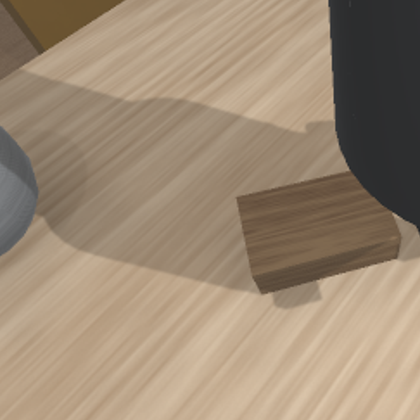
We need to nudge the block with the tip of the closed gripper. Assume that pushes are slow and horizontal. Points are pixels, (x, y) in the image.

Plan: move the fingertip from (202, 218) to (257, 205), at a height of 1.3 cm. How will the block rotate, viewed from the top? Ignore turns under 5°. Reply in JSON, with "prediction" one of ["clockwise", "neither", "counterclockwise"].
{"prediction": "clockwise"}
